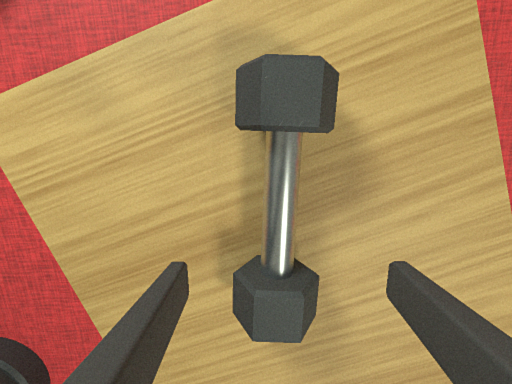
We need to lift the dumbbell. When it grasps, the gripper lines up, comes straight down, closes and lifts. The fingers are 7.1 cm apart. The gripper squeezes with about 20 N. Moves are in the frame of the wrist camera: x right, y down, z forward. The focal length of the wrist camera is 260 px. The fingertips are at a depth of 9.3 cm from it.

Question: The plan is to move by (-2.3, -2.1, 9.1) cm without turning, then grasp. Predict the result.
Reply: A finger hits the dumbbell on the way in.
